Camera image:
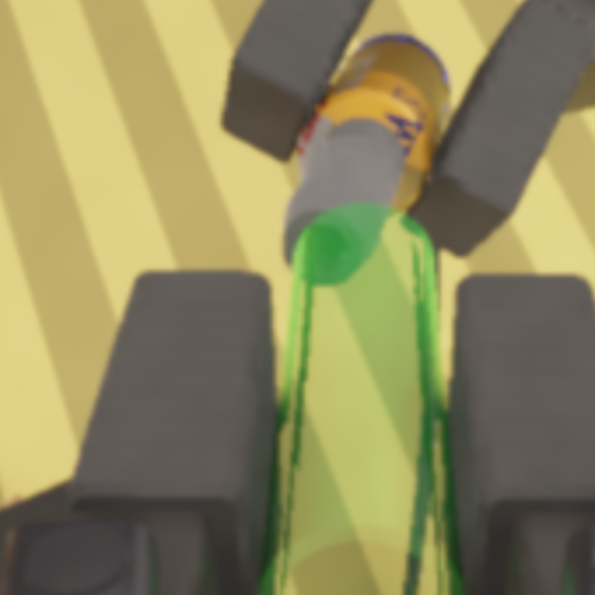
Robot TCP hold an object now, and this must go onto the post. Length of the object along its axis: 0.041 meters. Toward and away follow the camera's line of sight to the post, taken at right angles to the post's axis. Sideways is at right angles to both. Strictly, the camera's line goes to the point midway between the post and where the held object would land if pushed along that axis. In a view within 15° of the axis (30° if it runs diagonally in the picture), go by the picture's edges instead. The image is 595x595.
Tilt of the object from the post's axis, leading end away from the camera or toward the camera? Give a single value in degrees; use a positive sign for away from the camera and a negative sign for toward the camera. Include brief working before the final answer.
Leading end at (363, 264)
30 mm back along its center line: (362, 484)
If it were straight, that would be at (306, 425)
The difference has a component of 38.3 px away from the camera
At about 13.32 px/mm, that's 38.3 / 13.32 = 2.9 mm
Its back end leans asin(2.9 / 30) = 6° that way, so its leading end points toward the camera
=> -6
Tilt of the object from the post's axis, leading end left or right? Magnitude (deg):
left, 9°
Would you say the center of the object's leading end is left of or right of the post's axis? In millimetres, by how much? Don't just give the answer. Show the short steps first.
Leading end at (363, 264), post at (321, 249)
Gap along the axis ≈ 2.4 mm
Pushed straight on, it lands at (367, 255)
Its miss has a component of 44.6 px right
Scale that way ≈ 11.43 px/mm
Offset = 44.6 / 11.43 = 3.9 mm
=> right, 3.9 mm
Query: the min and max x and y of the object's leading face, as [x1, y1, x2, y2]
[293, 200, 433, 324]
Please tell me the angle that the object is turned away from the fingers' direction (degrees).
0°
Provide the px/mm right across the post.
11.4
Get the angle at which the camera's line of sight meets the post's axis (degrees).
21°
